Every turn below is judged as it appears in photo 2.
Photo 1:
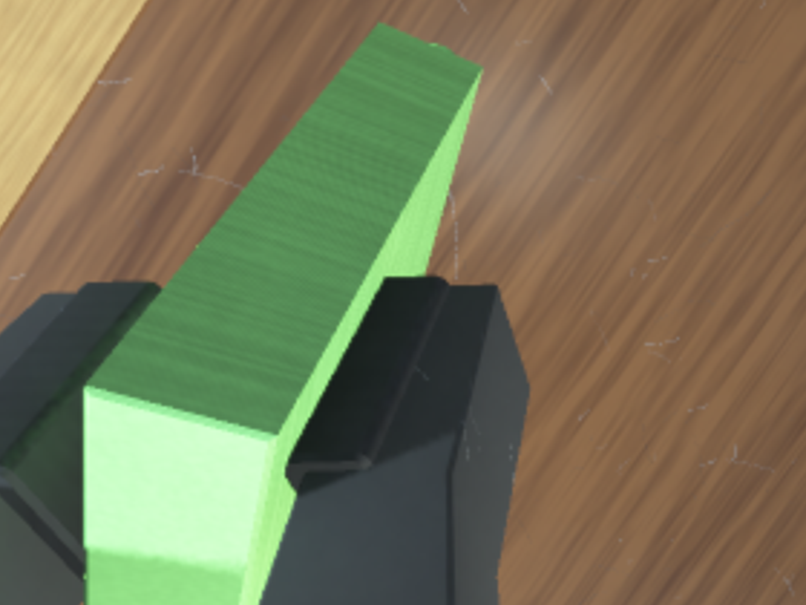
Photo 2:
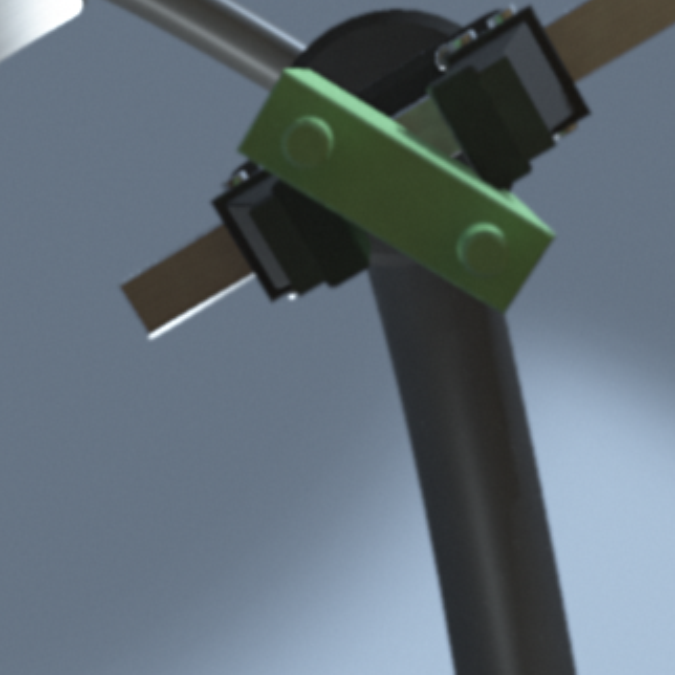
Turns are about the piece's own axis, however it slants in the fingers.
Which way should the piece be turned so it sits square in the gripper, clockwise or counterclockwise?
Clockwise
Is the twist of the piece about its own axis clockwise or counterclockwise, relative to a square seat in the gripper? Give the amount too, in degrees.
Counterclockwise, 28 degrees
